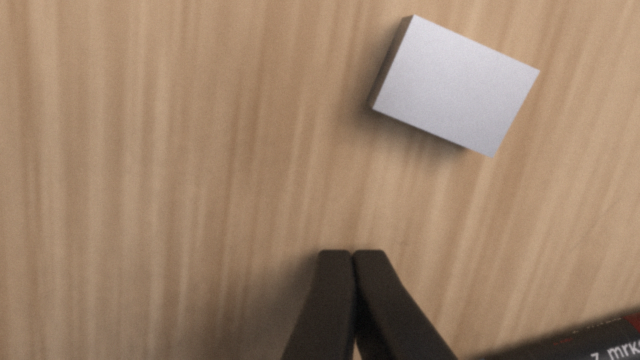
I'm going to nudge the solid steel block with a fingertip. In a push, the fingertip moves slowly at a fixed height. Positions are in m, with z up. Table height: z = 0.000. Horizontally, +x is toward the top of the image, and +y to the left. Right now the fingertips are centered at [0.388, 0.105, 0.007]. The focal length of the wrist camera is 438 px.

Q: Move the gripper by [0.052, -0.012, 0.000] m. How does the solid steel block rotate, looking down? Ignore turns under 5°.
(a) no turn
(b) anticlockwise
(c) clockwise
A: c

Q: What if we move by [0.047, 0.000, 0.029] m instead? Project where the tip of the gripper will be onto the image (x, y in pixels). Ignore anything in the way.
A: [367, 145]
